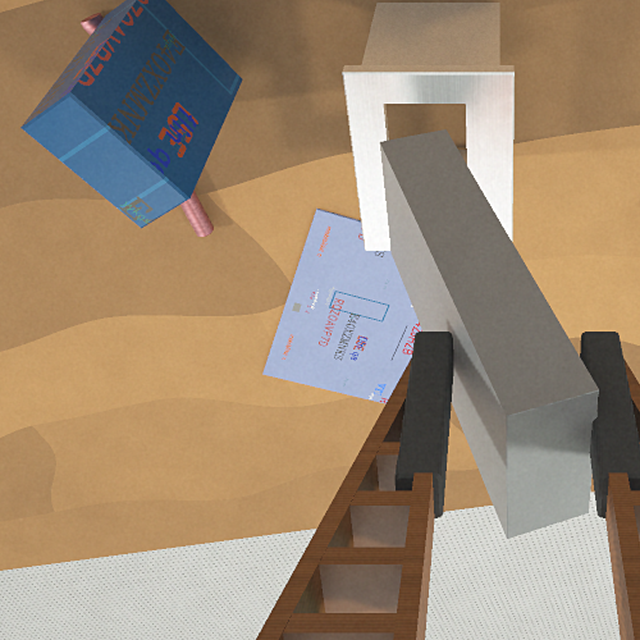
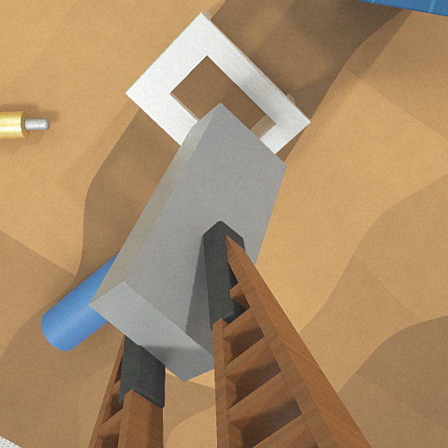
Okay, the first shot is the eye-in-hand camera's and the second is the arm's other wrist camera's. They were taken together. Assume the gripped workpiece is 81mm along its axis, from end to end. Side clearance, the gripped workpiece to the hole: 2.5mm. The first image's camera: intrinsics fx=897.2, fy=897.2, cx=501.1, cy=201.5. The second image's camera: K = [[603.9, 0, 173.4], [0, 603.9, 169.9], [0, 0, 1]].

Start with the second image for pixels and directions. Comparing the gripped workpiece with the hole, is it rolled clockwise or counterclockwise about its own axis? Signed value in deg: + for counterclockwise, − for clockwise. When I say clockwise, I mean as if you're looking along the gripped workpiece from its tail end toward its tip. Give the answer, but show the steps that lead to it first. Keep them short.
Across its tip, its midline runs from [205, 114] to [271, 176]
Matched to the hole, that would run from [205, 114] to [271, 176]
So it's rolled about 0°
=> 0

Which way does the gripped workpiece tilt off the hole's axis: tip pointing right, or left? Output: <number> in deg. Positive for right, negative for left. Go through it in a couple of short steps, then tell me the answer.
Tip at [238, 145]
50 mm back along its center line: [194, 246]
If it were straight, that would be at [232, 207]
The difference has a component of 32.1 px left
At about 3.81 px/mm, that's 32.1 / 3.81 = 8.4 mm
Its tail end leans asin(8.4 / 50) = 10° that way, so its tip points right
=> 10

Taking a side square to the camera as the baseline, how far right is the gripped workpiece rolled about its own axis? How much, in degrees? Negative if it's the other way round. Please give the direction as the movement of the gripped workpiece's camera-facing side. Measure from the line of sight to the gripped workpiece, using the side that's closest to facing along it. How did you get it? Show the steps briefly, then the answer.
Across its tip, its midline runs from [205, 114] to [271, 176]
Square to the camera, that would run from [196, 127] to [281, 164]
So it's rolled about 24° right
=> 24

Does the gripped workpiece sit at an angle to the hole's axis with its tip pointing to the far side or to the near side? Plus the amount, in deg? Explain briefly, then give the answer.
Tip at [238, 145]
50 mm back along its center line: [194, 246]
If it were straight, that would be at [232, 207]
The difference has a component of 49.9 px to the far side
At about 3.41 px/mm, that's 49.9 / 3.41 = 14.6 mm
Its tail end leans asin(14.6 / 50) = 17° that way, so its tip points to the near side
=> near side, 17 deg

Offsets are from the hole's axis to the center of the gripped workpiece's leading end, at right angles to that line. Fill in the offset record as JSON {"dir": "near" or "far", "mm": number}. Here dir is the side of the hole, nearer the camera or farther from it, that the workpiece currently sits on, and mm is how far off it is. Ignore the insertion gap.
{"dir": "far", "mm": 5.2}

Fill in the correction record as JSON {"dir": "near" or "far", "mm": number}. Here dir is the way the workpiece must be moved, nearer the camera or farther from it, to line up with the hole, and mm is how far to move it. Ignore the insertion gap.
{"dir": "near", "mm": 5.2}
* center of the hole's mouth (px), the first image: [428, 163]
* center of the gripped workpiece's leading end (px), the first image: [417, 192]
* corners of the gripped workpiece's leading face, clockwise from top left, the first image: [379, 141], [445, 128], [451, 238], [390, 252]
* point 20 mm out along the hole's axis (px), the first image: [422, 212]
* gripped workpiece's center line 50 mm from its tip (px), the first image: [488, 339]
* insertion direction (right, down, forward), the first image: [0.00, -0.62, 0.79]
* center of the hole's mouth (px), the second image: [222, 108]
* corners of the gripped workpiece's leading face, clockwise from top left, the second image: [191, 127], [220, 102], [287, 165], [256, 186]
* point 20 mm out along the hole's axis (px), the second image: [219, 124]
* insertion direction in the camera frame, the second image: [0.13, -0.35, 0.93]
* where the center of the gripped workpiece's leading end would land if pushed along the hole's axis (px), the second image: [241, 125]
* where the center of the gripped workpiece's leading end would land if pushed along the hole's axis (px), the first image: [424, 133]

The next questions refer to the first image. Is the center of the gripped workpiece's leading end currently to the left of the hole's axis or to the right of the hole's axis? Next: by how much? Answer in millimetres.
left, 1.7 mm

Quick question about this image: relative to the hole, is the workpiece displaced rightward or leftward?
It's displaced leftward.
